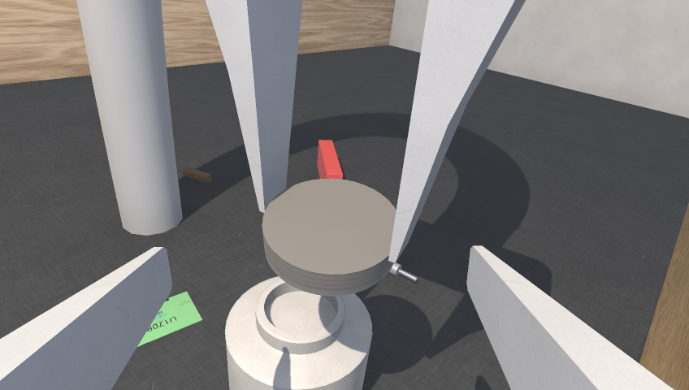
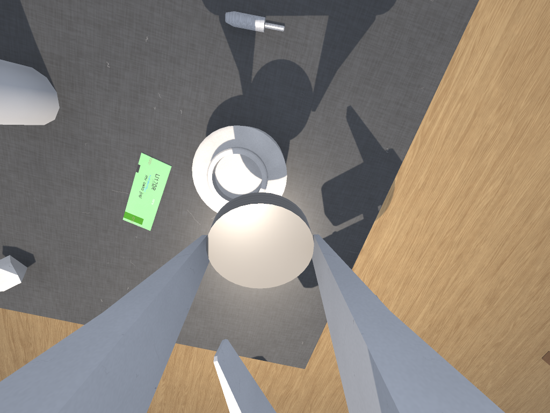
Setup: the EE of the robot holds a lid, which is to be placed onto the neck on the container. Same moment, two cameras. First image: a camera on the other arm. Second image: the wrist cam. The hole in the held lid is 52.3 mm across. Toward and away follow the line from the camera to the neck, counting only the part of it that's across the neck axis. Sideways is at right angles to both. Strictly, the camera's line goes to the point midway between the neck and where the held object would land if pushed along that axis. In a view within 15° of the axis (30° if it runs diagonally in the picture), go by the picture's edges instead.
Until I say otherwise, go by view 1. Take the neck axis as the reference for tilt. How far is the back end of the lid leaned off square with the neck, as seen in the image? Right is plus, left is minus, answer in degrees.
-2°
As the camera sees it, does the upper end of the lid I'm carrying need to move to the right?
Yes
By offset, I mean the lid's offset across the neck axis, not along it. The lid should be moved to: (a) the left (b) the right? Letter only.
a
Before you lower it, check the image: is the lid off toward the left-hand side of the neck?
No
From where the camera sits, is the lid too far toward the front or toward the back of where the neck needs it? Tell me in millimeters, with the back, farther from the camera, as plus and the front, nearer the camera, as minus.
-28.1 mm
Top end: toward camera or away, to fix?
away
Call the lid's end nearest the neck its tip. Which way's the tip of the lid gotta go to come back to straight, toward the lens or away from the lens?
Toward
